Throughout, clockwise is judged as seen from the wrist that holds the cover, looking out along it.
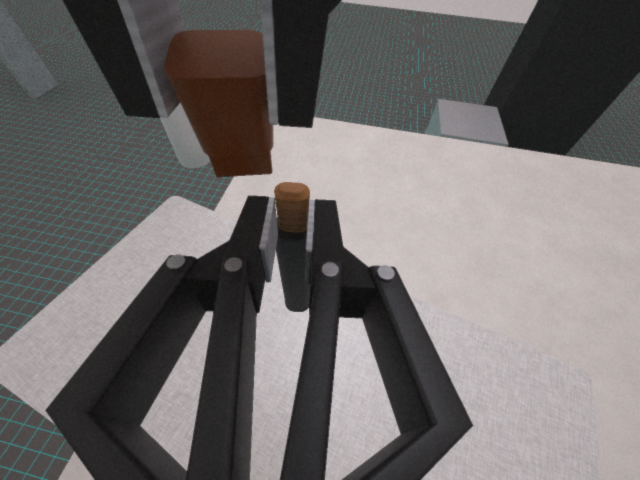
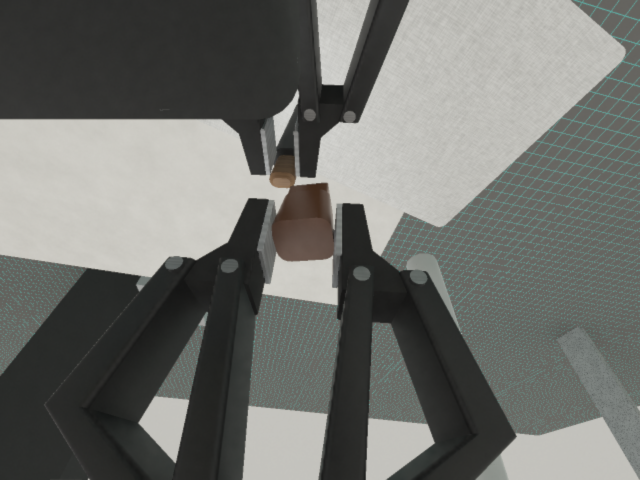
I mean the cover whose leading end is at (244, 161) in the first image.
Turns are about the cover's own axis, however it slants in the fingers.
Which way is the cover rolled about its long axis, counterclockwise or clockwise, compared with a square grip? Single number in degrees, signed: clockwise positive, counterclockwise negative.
-10

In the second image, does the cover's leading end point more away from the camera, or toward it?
Away
